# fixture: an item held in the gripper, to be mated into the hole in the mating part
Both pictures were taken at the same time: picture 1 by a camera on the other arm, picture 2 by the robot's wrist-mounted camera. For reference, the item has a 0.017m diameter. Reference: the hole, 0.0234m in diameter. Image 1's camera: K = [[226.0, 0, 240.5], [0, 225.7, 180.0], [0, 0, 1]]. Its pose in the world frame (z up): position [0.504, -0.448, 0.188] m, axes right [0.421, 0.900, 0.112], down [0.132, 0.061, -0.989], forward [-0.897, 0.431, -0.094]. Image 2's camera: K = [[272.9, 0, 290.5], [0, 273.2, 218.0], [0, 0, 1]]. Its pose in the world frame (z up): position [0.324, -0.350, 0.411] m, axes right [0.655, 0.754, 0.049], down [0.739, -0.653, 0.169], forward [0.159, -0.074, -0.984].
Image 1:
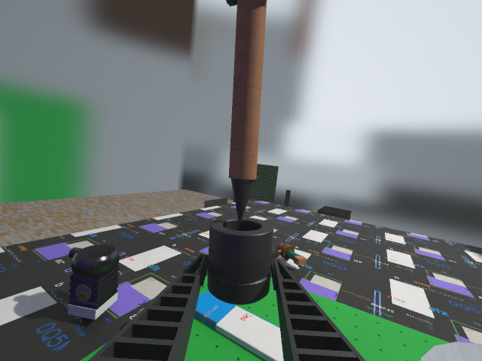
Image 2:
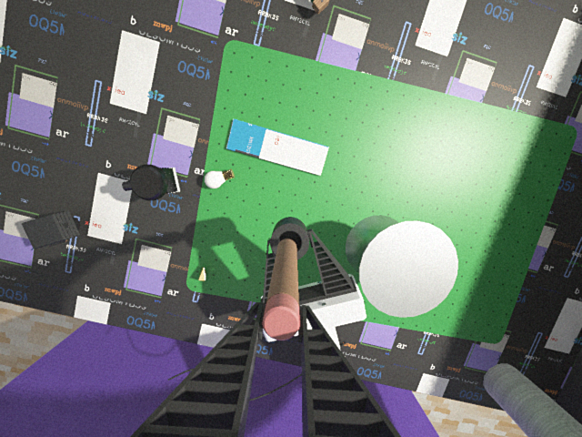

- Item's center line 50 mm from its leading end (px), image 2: (286, 256)
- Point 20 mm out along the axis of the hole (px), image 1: (243, 192)
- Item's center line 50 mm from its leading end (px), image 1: (244, 141)

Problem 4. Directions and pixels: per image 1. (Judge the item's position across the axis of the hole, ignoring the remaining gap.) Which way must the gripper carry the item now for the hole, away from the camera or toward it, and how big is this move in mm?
Toward the camera, 3.3 mm.

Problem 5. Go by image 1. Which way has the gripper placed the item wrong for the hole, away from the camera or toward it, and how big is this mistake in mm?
Away from the camera, 3.3 mm.
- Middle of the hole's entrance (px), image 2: (289, 242)
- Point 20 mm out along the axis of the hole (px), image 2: (289, 248)
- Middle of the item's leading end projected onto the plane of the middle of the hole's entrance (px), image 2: (287, 239)
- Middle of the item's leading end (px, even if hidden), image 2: (287, 240)
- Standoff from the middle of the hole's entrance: 0.7 mm
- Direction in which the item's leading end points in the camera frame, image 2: [0.01, -0.18, 0.98]
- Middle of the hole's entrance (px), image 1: (241, 224)
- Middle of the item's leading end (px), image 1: (240, 221)
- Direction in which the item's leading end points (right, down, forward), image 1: [-0.05, 0.99, 0.09]
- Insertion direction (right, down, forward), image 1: [-0.05, 0.99, 0.09]
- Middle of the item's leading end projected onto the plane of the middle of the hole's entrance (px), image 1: (240, 222)
